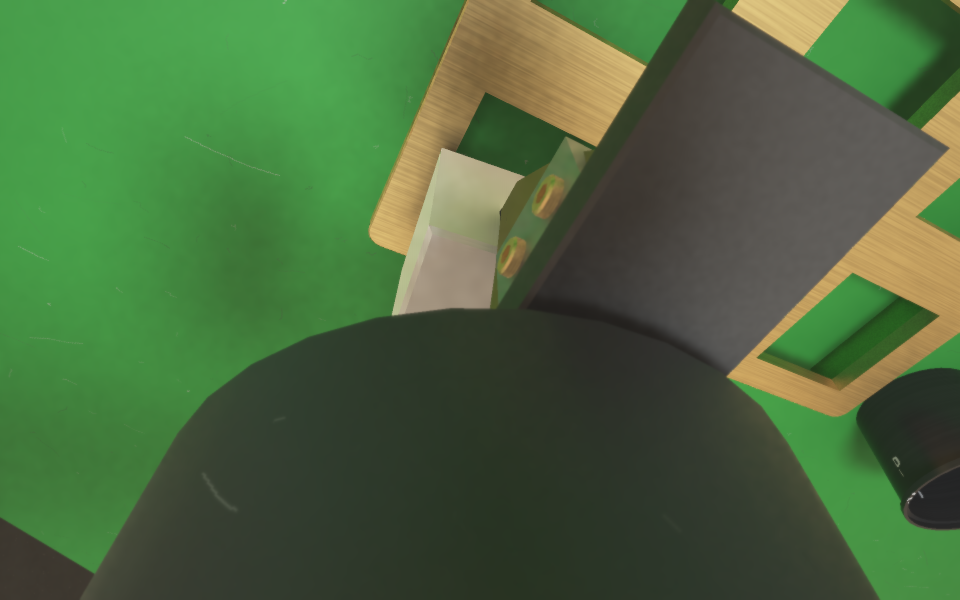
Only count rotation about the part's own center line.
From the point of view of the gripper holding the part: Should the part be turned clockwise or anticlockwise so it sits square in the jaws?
clockwise

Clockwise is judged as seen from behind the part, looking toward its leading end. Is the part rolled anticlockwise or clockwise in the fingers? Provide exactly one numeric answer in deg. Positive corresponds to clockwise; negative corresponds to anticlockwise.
-7

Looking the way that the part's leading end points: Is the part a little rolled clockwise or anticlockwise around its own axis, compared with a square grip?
anticlockwise

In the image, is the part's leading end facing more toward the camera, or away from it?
away
